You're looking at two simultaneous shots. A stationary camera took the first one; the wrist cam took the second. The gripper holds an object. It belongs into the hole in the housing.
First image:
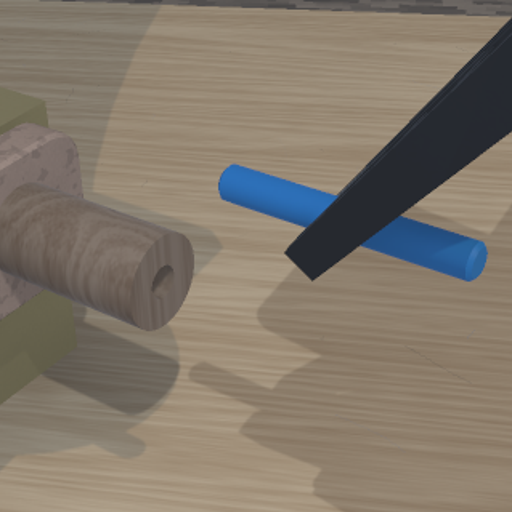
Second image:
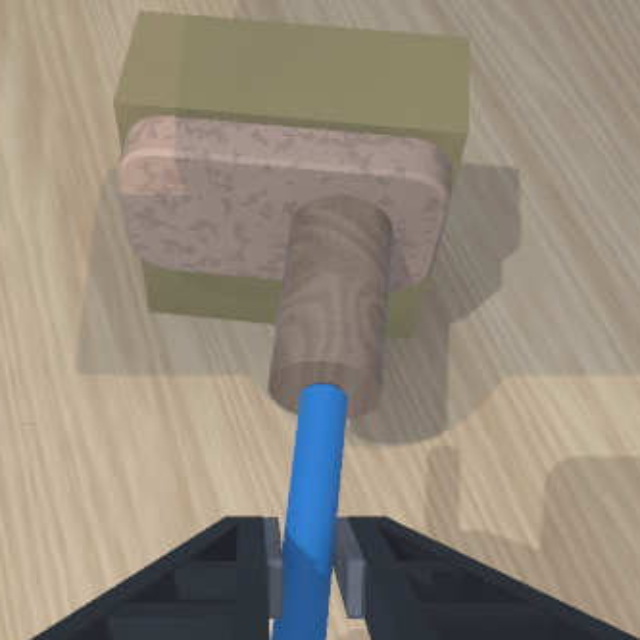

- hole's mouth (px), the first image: [163, 282]
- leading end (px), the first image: [226, 181]
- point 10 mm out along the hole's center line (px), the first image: [207, 299]
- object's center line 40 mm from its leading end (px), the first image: [449, 253]
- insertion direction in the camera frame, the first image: [-0.79, -0.34, 0.51]
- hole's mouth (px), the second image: [324, 392]
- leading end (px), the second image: [324, 393]
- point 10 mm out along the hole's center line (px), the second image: [319, 446]
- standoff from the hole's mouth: 15.5 mm
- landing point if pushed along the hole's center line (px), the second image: [334, 297]
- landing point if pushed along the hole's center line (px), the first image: [152, 157]
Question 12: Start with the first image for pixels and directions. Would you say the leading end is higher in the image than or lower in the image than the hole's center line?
higher
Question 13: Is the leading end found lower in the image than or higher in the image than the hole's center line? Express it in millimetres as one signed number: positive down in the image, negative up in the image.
-19.8
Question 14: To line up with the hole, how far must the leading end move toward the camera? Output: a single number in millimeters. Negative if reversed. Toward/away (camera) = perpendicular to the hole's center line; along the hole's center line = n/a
-16.1
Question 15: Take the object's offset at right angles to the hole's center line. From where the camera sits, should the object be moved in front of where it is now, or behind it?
behind
